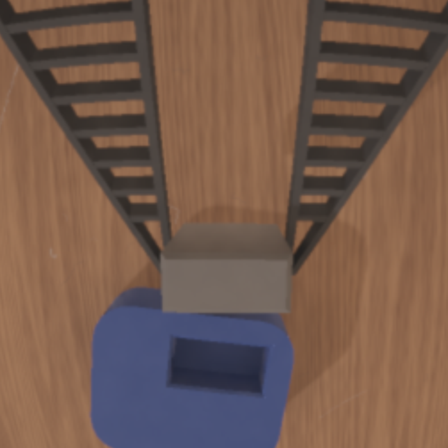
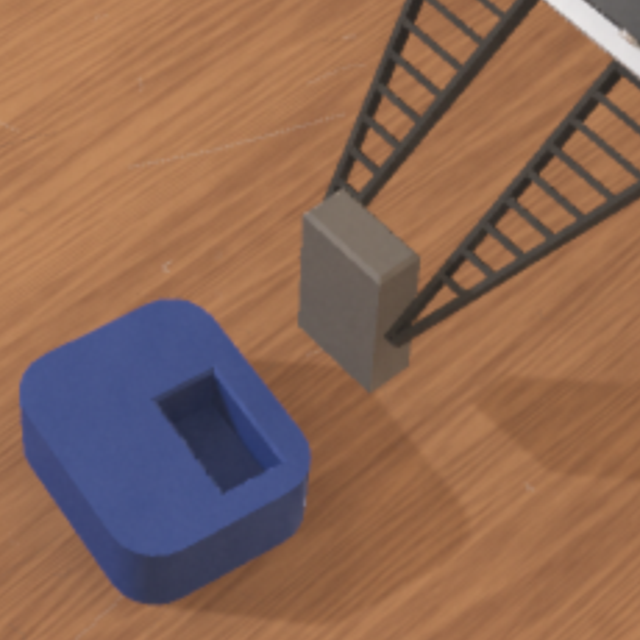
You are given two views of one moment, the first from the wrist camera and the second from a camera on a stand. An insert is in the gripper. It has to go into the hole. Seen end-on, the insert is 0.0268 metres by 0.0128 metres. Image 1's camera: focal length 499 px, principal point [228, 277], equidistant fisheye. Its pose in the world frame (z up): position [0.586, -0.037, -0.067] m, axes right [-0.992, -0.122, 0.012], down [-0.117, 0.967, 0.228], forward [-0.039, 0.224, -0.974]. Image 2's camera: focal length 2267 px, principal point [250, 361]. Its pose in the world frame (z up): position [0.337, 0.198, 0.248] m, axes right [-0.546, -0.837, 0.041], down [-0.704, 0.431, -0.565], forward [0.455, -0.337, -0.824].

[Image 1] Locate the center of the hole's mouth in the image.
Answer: [218, 367]

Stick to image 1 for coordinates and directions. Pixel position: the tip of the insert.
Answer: [230, 244]

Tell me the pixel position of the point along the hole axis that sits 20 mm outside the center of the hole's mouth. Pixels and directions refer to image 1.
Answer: [218, 395]

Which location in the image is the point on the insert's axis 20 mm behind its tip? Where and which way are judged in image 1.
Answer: [228, 258]

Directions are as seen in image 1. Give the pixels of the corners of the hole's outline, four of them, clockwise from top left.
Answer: [173, 337], [270, 348], [262, 394], [169, 384]

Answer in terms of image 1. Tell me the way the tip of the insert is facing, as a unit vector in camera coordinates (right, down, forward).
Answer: [0.02, -0.24, 0.97]

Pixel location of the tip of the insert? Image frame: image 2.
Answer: [352, 348]

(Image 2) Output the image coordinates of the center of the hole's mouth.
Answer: [218, 430]

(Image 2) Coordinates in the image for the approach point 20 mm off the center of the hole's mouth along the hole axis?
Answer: [221, 383]

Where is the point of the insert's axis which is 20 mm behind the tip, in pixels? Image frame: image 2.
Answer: [356, 300]

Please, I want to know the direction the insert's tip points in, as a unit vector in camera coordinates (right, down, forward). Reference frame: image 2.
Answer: [-0.01, 0.58, 0.82]

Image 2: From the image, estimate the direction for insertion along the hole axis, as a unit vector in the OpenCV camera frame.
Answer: [-0.04, 0.56, 0.82]

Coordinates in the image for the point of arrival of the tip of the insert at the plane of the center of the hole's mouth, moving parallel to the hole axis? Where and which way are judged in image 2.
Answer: [351, 354]

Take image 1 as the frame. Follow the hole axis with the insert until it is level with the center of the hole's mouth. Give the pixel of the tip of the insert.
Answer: [230, 243]

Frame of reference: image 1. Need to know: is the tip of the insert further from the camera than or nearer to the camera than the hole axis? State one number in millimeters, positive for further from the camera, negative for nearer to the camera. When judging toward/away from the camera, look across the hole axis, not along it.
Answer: -40.0

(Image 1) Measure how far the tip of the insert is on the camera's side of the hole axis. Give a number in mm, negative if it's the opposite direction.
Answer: 40.0

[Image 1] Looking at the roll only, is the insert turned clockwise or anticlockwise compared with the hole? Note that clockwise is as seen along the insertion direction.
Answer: Anticlockwise

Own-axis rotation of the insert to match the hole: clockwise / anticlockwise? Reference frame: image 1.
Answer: Clockwise

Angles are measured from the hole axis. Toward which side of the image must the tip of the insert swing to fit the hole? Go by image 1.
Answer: Left

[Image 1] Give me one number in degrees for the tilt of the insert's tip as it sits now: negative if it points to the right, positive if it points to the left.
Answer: -2°

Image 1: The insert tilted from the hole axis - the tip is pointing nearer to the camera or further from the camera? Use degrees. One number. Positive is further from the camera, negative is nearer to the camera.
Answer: -1

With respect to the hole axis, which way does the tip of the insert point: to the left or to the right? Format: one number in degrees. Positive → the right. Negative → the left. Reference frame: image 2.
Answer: 2
